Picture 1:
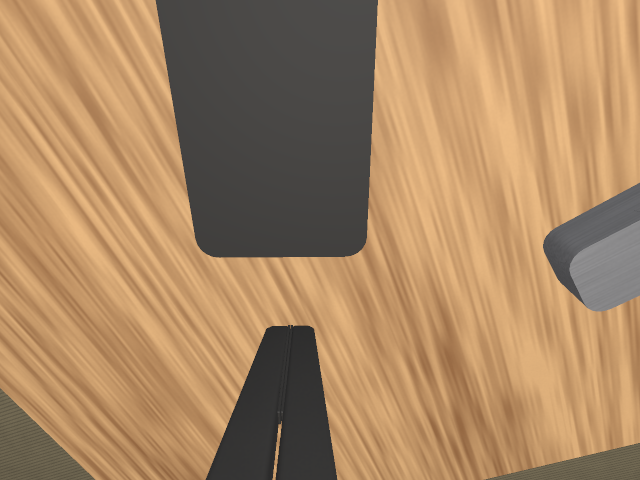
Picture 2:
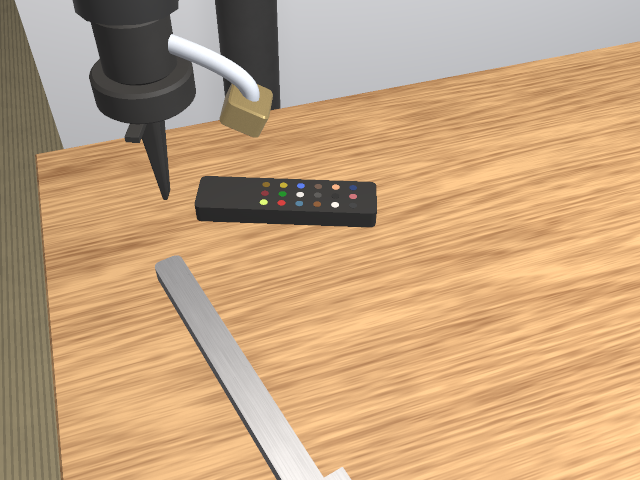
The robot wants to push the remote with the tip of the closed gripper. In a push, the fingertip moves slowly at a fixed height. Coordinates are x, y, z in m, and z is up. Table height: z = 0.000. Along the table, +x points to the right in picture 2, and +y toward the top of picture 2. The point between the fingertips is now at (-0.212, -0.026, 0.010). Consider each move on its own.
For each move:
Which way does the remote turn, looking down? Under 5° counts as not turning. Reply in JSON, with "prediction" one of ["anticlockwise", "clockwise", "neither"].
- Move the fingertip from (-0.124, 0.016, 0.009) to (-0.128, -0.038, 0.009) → {"prediction": "anticlockwise"}
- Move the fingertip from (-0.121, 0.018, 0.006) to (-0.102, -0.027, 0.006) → {"prediction": "neither"}
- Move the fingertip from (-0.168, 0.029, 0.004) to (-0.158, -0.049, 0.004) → {"prediction": "anticlockwise"}
